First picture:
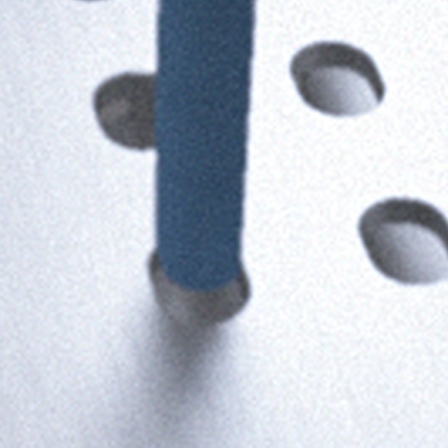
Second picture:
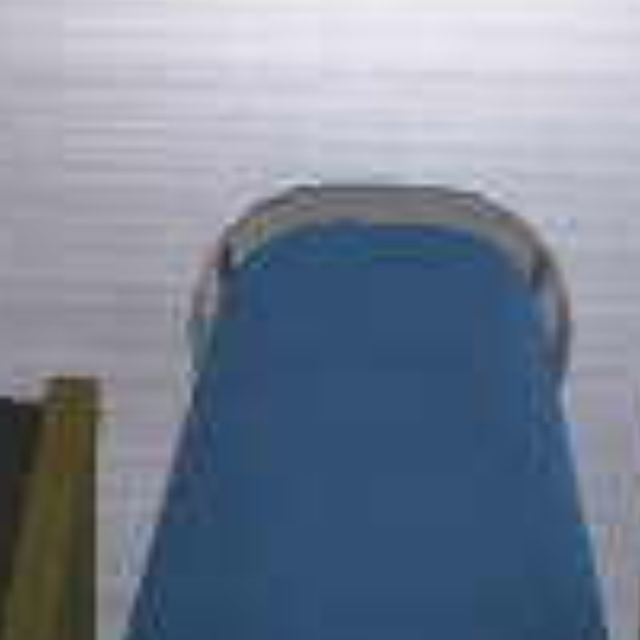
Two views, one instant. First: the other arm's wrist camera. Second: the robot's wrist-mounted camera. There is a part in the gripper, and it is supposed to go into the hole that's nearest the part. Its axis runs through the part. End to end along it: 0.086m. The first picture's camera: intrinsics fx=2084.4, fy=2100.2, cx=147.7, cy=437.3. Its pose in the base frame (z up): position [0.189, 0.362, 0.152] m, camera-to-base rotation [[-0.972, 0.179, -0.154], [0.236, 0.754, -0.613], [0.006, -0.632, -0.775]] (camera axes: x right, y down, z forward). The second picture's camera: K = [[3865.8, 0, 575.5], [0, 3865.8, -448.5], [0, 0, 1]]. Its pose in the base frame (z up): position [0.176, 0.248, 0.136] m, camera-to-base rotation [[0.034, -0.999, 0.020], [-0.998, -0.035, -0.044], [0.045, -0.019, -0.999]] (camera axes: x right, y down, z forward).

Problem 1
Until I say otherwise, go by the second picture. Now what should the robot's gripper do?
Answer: It's lined up and straight, so slide it straight in.
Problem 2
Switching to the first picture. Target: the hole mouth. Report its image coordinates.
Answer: x=199, y=277
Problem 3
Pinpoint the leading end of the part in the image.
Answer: x=197, y=256
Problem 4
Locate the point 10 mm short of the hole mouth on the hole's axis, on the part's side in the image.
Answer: x=202, y=188
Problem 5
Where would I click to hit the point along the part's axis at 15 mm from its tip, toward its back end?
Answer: x=202, y=116
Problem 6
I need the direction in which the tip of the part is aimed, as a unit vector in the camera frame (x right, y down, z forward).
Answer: [-0.01, 0.63, 0.78]
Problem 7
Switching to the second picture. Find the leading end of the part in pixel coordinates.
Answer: x=378, y=340
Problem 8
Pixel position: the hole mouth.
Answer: x=380, y=331
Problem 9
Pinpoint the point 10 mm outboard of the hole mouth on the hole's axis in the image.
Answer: x=377, y=402
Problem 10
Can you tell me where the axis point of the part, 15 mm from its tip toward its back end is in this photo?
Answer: x=374, y=458
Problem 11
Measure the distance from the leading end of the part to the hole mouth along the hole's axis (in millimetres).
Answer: 2.5
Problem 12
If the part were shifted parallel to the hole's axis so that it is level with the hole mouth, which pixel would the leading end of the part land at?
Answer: x=379, y=323
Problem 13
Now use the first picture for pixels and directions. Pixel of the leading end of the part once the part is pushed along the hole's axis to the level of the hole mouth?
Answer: x=196, y=277
